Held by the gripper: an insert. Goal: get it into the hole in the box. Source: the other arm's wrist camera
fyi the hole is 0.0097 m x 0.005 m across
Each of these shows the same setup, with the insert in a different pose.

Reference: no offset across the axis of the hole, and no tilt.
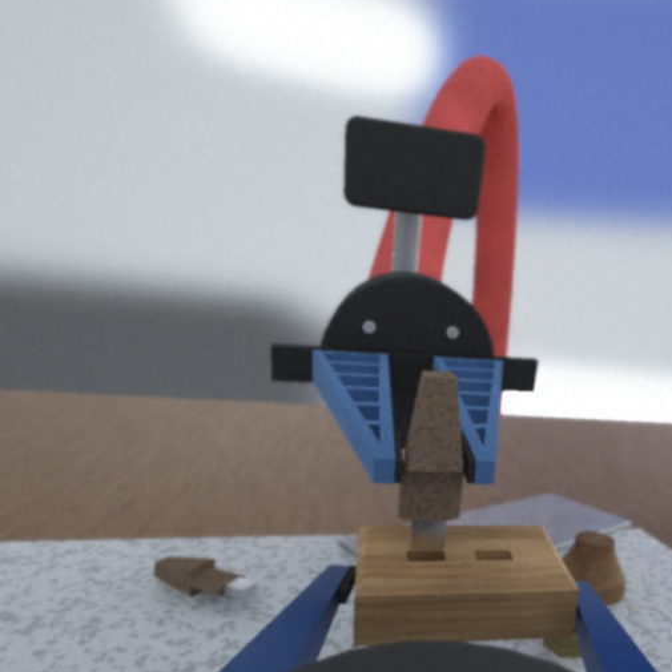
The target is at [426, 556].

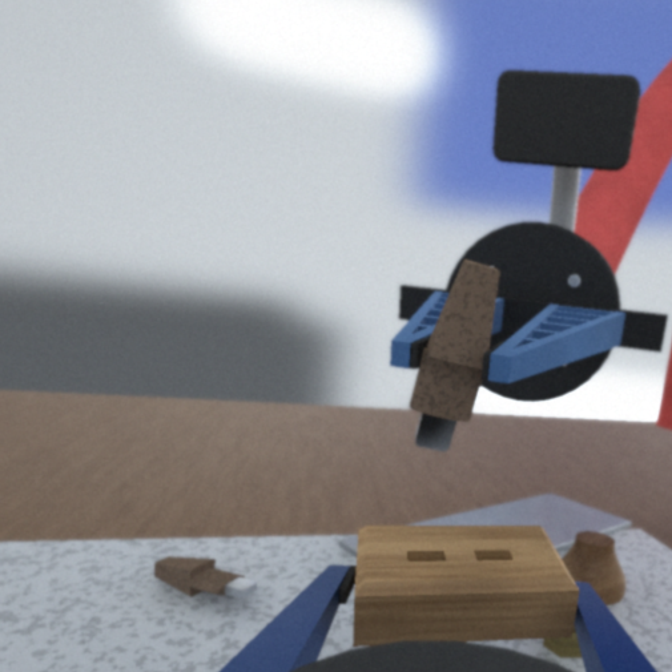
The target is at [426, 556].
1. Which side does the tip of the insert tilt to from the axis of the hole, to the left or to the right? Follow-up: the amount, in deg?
11° left
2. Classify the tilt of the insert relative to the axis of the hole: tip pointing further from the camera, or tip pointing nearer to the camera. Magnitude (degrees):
3° further
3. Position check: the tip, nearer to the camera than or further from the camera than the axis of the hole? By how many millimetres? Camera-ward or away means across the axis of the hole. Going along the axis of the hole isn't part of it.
4.3 mm further
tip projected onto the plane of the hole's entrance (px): [423, 547]

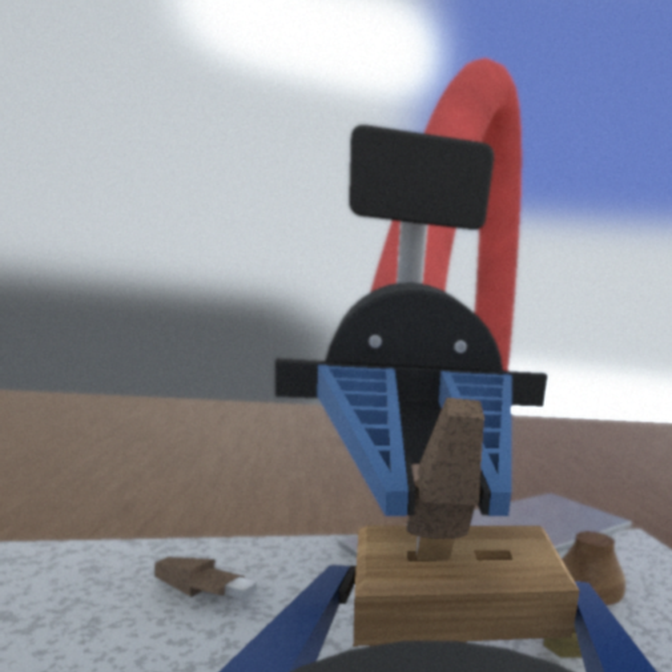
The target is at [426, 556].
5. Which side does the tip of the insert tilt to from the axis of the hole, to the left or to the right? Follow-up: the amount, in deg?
6° left
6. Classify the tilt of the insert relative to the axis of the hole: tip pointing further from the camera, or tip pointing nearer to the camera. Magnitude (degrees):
16° further
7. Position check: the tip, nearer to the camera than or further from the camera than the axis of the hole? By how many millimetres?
1.1 mm nearer
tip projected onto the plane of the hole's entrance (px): [431, 558]

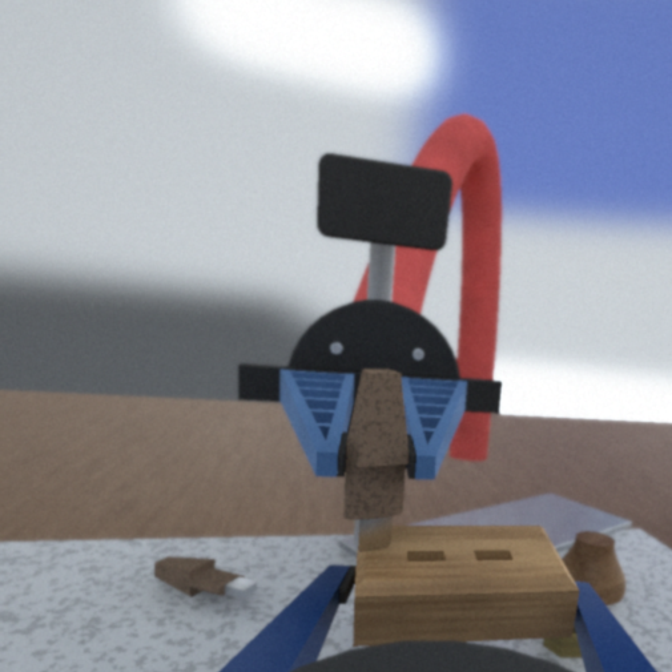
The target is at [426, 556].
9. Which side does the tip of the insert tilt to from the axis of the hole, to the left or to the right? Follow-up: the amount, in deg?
1° left
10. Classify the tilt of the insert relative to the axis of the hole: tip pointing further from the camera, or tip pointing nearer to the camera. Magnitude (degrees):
5° nearer
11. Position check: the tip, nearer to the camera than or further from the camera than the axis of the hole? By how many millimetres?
1.8 mm further
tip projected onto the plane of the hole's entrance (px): [371, 550]

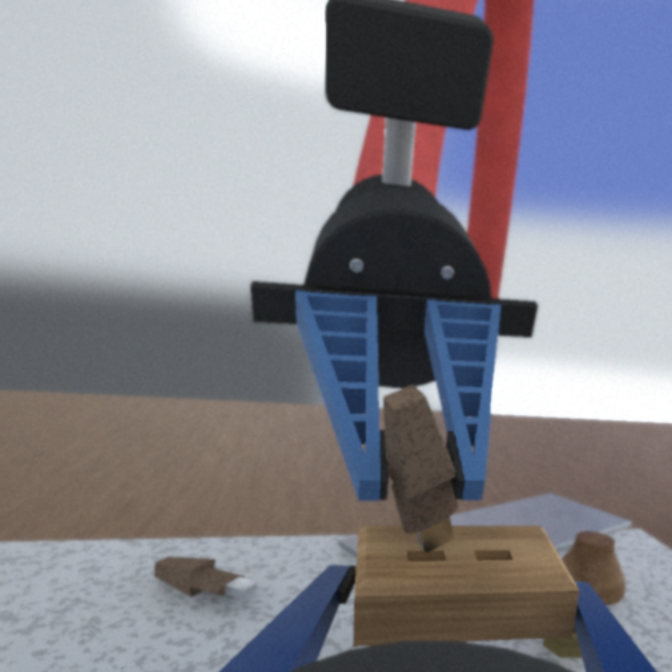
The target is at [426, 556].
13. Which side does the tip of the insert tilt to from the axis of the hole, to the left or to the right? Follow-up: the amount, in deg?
12° right
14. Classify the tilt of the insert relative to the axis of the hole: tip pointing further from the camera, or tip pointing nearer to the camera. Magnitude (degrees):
17° further
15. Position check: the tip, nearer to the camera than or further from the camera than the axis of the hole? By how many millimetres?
3.3 mm further
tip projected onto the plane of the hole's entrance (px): [436, 549]

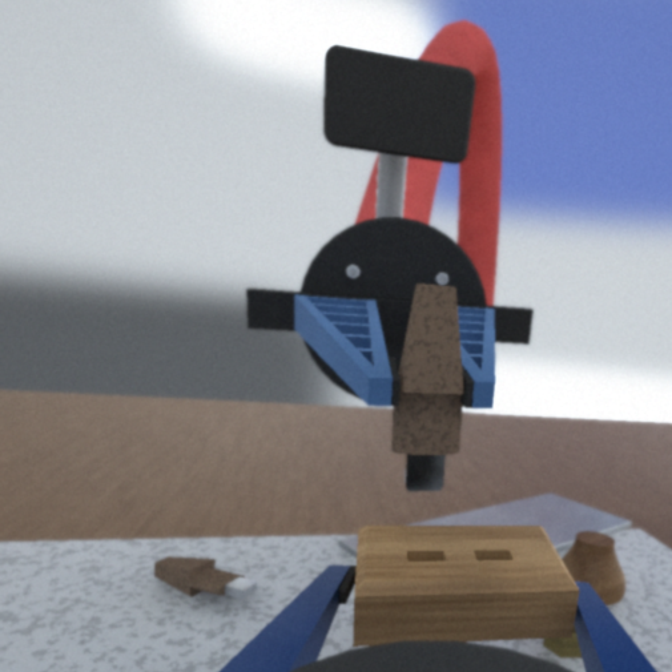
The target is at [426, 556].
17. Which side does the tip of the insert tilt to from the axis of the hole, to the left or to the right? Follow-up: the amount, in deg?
0°
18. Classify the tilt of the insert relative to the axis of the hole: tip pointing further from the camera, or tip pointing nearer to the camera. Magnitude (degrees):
2° nearer
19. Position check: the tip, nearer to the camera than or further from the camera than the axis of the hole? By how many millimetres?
8.6 mm nearer
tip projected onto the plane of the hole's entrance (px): [417, 574]
